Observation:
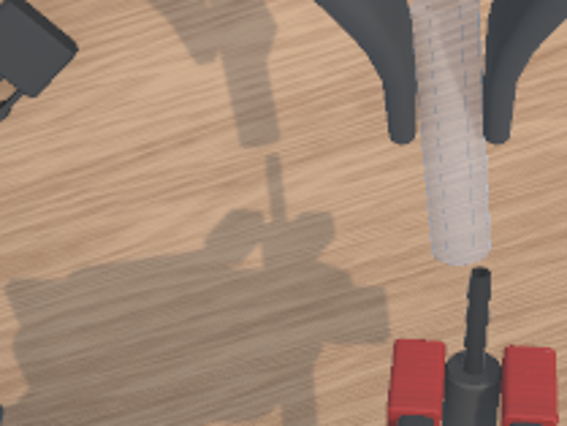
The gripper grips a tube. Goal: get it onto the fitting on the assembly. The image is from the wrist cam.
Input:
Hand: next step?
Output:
Tilt the tube's rear end 6° to the right, pivoting on its leading end. Shift the tube 3.6 mm to the right and 1.6 mm toward the viewer. Then slide it straight on.
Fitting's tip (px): (480, 272)
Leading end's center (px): (461, 249)
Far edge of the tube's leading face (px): (462, 233)
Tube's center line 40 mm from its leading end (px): (445, 19)
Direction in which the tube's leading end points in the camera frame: [0.08, 0.81, 0.58]
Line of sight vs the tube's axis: 56°
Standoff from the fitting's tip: 3.3 mm
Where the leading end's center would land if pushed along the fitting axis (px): (460, 265)
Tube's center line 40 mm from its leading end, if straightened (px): (474, 23)
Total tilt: 6°
